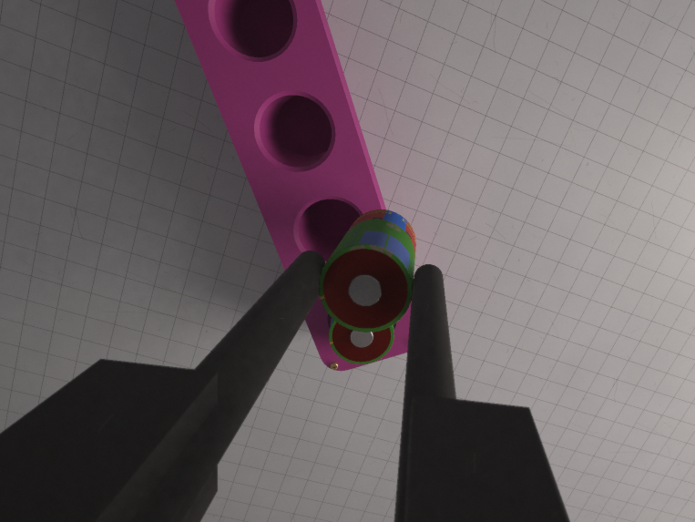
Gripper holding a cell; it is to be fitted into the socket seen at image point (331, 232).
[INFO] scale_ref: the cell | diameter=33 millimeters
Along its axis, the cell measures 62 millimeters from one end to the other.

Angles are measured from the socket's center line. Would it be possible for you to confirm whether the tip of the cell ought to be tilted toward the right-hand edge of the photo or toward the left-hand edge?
It ought to be tilted toward the left-hand edge.
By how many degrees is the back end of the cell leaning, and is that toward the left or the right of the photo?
7°, toward the left.
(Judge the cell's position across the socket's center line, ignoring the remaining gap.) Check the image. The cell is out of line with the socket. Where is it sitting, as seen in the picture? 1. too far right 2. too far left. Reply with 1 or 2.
1
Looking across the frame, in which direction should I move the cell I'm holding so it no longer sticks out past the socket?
To the left.
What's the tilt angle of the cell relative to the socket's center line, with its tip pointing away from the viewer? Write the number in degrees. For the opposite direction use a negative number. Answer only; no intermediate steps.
2
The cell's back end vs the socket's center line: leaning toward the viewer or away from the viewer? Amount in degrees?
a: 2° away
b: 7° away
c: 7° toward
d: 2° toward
d
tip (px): [381, 242]
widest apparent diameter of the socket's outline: 67 px
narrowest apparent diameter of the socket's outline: 63 px
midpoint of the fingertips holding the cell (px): [369, 279]
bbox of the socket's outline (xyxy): [297, 200, 364, 263]
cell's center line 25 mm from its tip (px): [376, 258]
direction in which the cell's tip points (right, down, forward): [0.02, -0.25, 0.97]
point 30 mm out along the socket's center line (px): [325, 252]
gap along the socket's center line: 17 mm
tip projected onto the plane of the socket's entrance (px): [381, 232]
